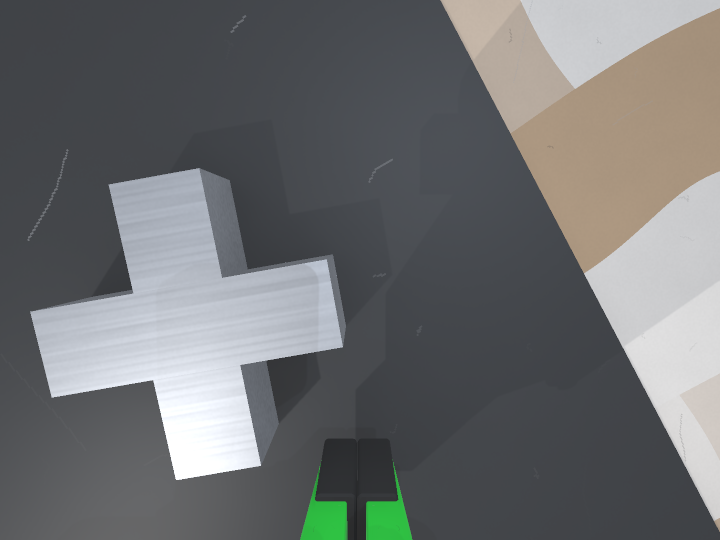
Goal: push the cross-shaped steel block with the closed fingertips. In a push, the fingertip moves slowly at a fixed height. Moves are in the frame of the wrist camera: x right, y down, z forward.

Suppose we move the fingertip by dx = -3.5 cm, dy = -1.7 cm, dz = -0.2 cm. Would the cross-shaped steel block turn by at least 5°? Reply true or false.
true

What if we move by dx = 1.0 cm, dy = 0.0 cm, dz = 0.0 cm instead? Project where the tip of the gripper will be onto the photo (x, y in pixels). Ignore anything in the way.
(393, 482)
